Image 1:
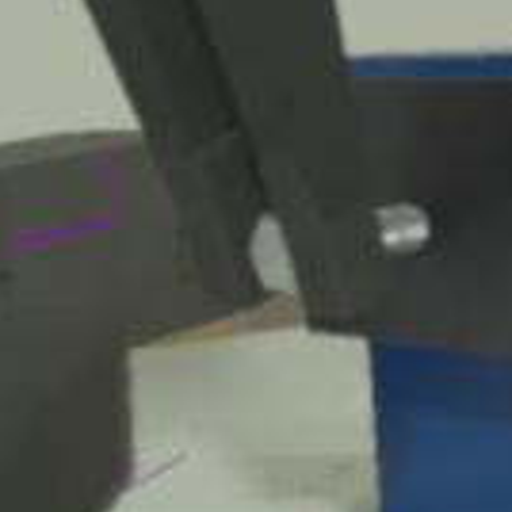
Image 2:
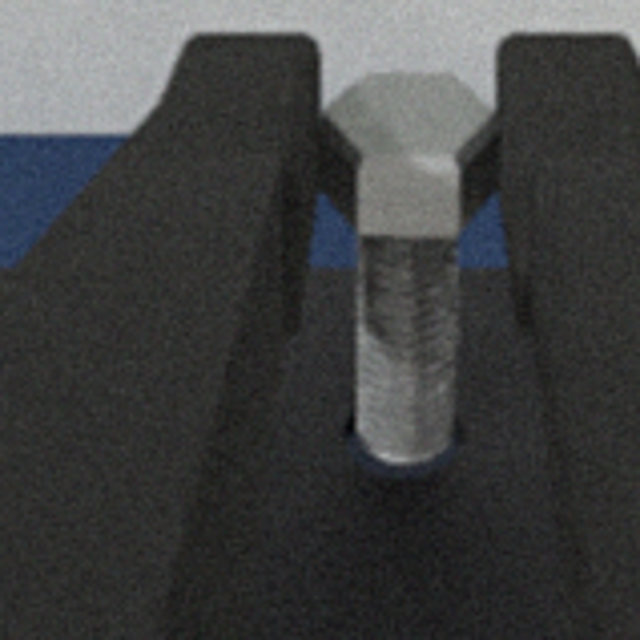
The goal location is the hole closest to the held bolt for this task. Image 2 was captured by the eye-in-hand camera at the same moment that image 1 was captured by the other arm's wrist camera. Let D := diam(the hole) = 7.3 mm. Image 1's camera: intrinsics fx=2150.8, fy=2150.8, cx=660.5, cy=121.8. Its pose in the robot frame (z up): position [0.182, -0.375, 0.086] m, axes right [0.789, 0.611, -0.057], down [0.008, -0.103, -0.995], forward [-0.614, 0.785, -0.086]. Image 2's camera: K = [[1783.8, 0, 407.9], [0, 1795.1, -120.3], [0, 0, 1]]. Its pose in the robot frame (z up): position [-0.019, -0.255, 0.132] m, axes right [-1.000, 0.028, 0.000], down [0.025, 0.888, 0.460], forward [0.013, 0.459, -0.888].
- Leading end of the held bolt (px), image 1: (412, 226)
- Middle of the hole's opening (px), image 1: (414, 226)
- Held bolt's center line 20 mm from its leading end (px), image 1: (295, 250)
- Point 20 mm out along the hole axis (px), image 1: (298, 249)
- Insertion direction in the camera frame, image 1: [0.63, -0.10, 0.77]
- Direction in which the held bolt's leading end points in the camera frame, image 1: [0.64, -0.11, 0.76]
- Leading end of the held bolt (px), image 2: (406, 430)
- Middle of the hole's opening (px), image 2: (402, 432)
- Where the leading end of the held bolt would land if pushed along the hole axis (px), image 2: (406, 432)
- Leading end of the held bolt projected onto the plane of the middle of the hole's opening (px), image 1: (413, 226)
